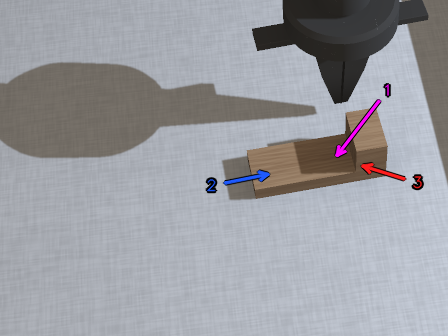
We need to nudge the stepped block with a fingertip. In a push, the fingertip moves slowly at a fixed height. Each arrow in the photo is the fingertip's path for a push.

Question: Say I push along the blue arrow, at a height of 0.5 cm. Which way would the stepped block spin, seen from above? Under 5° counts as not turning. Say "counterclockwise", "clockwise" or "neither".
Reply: neither
